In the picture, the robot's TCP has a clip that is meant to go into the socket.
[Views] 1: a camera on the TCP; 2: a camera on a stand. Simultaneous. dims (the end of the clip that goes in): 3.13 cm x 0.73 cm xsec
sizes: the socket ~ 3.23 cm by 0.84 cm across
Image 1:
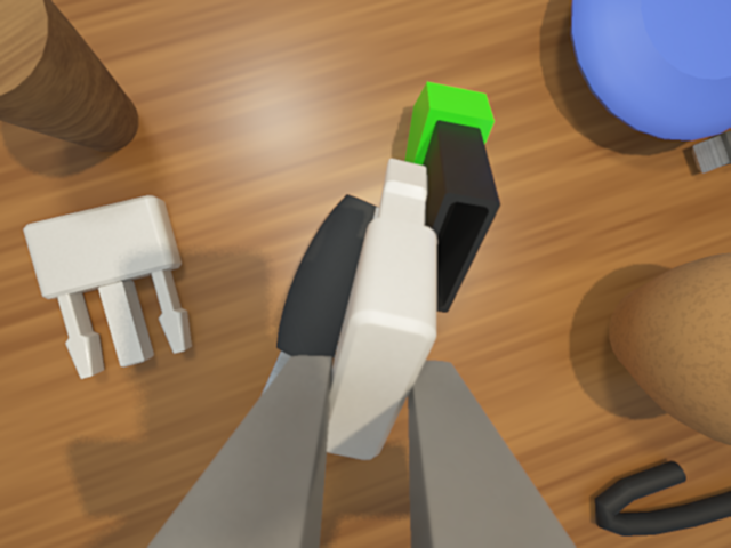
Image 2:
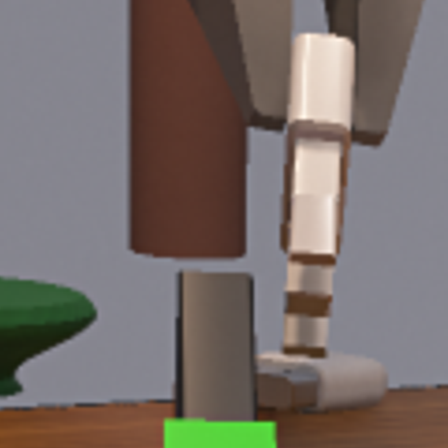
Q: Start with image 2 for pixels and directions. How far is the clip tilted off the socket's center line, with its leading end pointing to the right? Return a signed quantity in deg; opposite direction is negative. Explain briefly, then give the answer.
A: Leading end at (308, 306)
30 mm back along its center line: (316, 162)
If it were straight, that would be at (301, 166)
The difference has a component of 14.4 px to the right
At about 6.01 px/mm, that's 14.4 / 6.01 = 2.4 mm
Its rear end leans asin(2.4 / 30) = 5° that way, so its leading end points to the left
Answer: -5

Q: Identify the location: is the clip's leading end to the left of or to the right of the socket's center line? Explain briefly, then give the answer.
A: Leading end at (308, 306), socket at (212, 342)
Gap along the axis ≈ 1.0 mm
Pushed straight in, it lands at (308, 311)
Its miss has a component of 97.2 px to the right
Scale that way ≈ 6.22 px/mm
Offset = 97.2 / 6.22 = 15.6 mm
Answer: right

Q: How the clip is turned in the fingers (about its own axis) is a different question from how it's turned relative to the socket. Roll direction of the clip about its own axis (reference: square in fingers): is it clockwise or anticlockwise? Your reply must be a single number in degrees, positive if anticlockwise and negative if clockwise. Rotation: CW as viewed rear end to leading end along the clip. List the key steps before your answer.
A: Across its leading end, its midline runs from (285, 304) to (330, 308)
Square in the fingers, that would run from (285, 302) to (330, 311)
So it's rolled about 10° clockwise
Answer: -10

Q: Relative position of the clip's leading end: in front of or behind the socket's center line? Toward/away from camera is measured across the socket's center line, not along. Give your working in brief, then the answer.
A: Image 2: leading end at (308, 306), socket at (212, 342)
Image 1: leading end at (390, 221), socket at (446, 260)
Let g be the gap along the axis, d the offset away from image 2's camera, and s the offset to the right in image 2
s ≈ 15.6 mm
In image 2 it looks 5.8 mm out along the axis: 0.79 g - 0.62 d + 0.01 s = 5.8
In image 1 it looks -9.4 mm out along the axis: 0.69 g + 0.65 d - 0.32 s = -9.4
Solving: g = 1.0 mm, d = -7.8 mm
Answer: in front

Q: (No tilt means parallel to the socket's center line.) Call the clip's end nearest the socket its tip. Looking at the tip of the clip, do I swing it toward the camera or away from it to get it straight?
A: Toward

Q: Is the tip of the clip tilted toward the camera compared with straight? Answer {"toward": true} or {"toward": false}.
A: {"toward": false}
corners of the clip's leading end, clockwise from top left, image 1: (389, 157), (427, 167), (391, 273), (360, 266)
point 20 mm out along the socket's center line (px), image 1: (454, 330)
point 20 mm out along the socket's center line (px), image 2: (210, 247)
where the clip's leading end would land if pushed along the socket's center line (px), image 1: (390, 218)

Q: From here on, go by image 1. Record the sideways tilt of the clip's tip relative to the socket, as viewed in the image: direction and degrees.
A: Right, 4°

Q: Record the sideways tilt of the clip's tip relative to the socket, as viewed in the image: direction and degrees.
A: Right, 4°

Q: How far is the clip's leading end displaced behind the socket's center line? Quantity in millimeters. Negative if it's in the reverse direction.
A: -13.0

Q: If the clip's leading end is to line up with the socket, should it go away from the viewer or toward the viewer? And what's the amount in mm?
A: away, 13.0 mm

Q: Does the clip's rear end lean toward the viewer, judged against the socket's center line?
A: yes

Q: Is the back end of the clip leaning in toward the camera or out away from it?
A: toward
